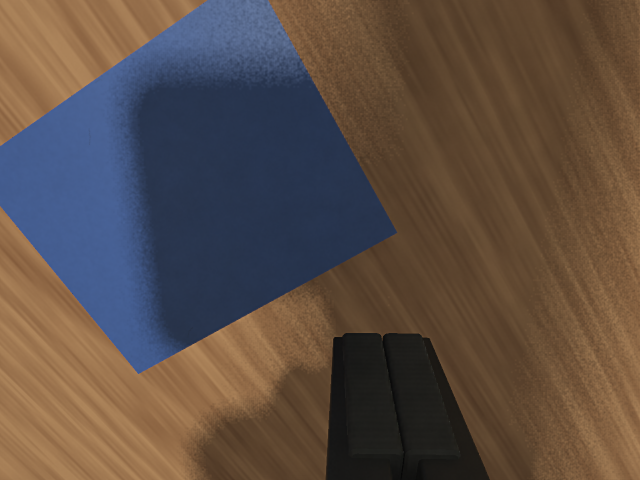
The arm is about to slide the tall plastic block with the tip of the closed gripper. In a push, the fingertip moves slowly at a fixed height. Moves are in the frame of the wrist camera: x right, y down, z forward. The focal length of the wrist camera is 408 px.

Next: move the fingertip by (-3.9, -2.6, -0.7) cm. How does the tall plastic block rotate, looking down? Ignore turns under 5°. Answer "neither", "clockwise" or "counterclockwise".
clockwise

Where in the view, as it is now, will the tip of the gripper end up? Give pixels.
(199, 246)

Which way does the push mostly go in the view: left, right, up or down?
left

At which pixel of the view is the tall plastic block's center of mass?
(236, 170)

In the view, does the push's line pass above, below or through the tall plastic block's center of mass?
Below it

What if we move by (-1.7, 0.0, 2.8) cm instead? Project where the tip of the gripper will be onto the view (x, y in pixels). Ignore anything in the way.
(309, 332)

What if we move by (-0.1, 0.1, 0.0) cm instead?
(376, 364)

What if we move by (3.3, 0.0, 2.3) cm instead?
(484, 336)
